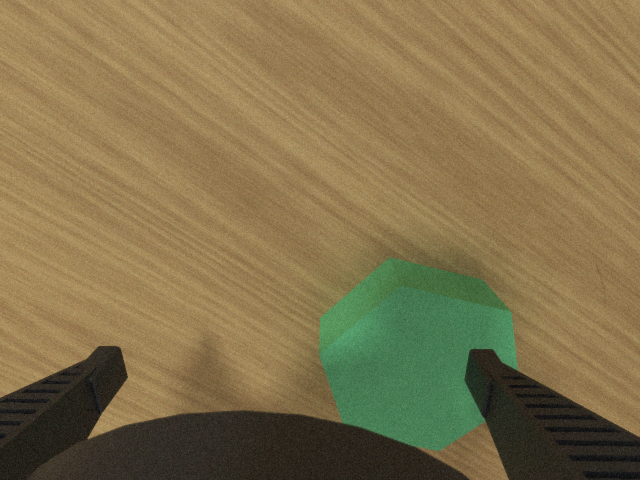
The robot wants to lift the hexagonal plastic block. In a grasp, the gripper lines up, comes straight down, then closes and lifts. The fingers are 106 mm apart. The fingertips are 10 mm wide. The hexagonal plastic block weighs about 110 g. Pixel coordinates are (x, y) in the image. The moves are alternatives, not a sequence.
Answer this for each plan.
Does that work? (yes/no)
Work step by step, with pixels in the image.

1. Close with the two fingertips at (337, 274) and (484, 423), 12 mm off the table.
Way in: clear.
The fingers overlap it by 14 mm from their tips.
Width at the pads: 74 mm
Once gripped, the pads press on it head-on.
Weight: about 110 g
Center of mass: (414, 355), 1 mm horizontally from the middle of where it's gripped
The pads can hold that.
Answer: yes

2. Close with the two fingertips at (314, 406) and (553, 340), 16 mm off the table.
Way in: clear.
The fingers overlap it by 9 mm from their tips.
Width at the pads: 74 mm
Once gripped, the pads press on it head-on.
Weight: about 110 g
Center of mass: (414, 355), 9 mm horizontally from the middle of where it's gripped
The pads can hold that.
Answer: yes

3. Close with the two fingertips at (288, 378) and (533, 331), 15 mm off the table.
Way in: clear.
The fingers overlap it by 11 mm from their tips.
Width at the pads: 74 mm
Once gripped, the pads press on it head-on.
Weight: about 110 g
Center of mass: (414, 355), 3 mm horizontally from the middle of where it's gripped
The pads can hold that.
Answer: yes

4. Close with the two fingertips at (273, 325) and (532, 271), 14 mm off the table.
Way in: clear.
The fingers overlap it by 12 mm from their tips.
They meet a corner or a slope.
That's too steep for friction to hold.
Answer: no

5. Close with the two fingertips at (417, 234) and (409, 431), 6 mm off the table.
Way in: clear.
The fingers overlap it by 19 mm from their tips.
Width at the pads: 80 mm
Once gripped, the pads press on it about 15° from head-on.
Weight: about 110 g
Center of mass: (414, 355), 1 mm horizontally from the middle of where it's gripped
The pads can hold that.
Answer: yes

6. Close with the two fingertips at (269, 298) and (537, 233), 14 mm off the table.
Way in: clear.
The fingers overlap it by 12 mm from their tips.
They meet a corner or a slope.
That's too steep for friction to hold.
Answer: no
